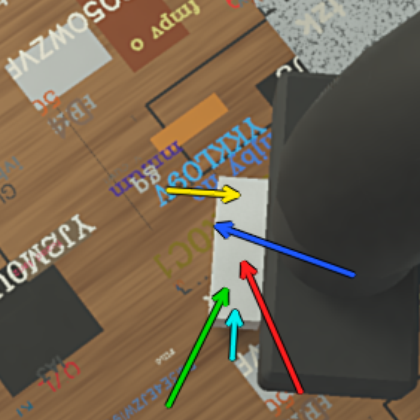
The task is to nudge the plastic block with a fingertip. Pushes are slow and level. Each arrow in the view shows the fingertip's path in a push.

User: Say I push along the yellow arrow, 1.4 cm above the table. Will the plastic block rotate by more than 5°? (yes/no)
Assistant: yes
